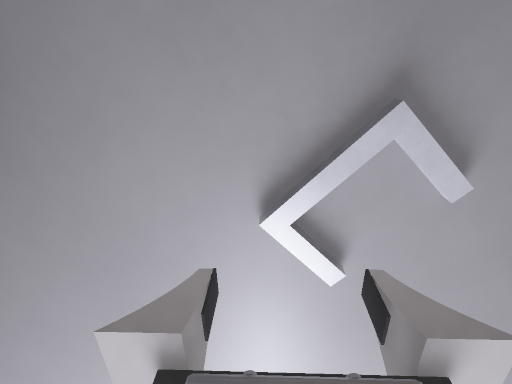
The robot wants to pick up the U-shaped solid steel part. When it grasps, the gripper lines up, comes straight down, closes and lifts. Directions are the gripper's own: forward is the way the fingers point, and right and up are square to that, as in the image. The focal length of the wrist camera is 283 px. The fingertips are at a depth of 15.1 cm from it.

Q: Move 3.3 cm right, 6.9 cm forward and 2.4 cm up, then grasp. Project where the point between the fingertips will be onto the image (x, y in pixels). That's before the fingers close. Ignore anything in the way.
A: (330, 187)

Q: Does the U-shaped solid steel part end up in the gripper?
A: Yes
